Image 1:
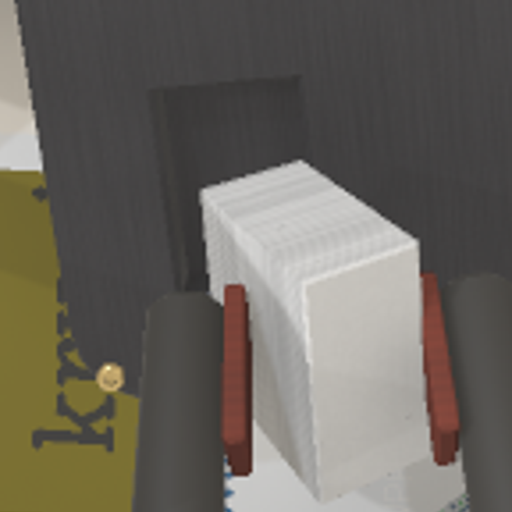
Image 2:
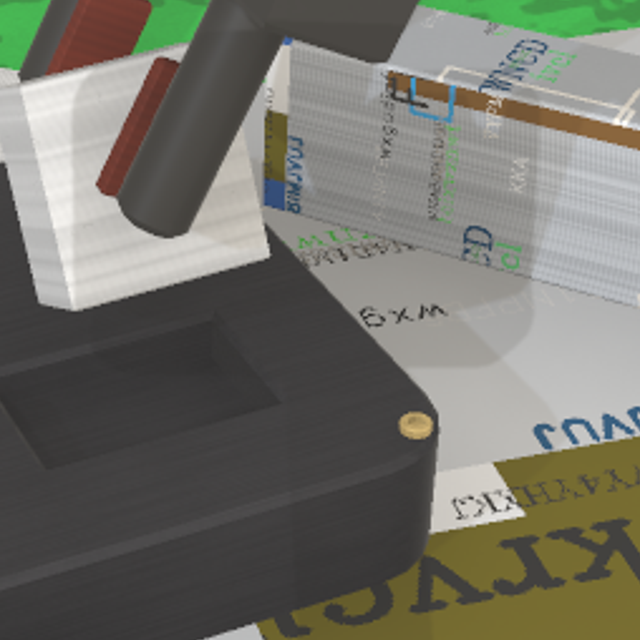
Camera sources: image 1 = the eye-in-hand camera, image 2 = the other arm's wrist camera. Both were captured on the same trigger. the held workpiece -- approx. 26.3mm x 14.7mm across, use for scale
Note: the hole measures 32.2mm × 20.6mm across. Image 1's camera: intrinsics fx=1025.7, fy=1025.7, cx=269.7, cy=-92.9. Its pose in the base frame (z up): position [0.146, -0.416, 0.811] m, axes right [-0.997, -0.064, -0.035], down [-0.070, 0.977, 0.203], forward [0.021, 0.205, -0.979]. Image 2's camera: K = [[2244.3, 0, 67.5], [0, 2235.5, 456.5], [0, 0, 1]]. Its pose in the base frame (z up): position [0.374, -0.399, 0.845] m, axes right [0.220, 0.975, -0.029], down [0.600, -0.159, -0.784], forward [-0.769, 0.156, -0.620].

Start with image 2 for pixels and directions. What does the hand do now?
Tilt the held workpiece's tail end 12° right and 26° to the near side, pivoting on its leading end. Move the held workpiece 2.8 mm left and 4.6 mm to the near side. Then push it straight in.
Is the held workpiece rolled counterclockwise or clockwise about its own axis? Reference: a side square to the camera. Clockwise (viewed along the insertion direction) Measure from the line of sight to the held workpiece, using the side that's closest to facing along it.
counterclockwise
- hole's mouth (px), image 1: (238, 192)
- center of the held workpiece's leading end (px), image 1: (259, 266)
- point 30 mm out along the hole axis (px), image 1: (222, 314)
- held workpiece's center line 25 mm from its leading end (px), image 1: (357, 361)
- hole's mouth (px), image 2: (132, 386)
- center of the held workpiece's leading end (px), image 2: (153, 281)
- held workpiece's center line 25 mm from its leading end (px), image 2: (108, 86)
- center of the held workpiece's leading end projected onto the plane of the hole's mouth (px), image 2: (154, 365)
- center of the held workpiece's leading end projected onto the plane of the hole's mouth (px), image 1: (263, 218)
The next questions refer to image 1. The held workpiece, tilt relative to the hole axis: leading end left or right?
left
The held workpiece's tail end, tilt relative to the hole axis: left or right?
right
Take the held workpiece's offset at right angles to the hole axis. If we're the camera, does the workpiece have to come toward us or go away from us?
toward us
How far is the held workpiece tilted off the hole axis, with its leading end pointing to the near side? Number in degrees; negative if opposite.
-8
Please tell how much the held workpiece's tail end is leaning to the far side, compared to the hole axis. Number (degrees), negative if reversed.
-8
